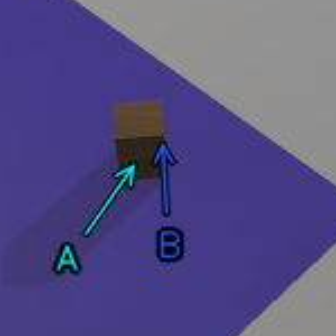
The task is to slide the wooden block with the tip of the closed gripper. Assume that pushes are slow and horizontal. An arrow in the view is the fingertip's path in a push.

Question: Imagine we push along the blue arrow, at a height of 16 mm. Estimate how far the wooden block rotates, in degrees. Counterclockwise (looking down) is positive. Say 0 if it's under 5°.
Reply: 42
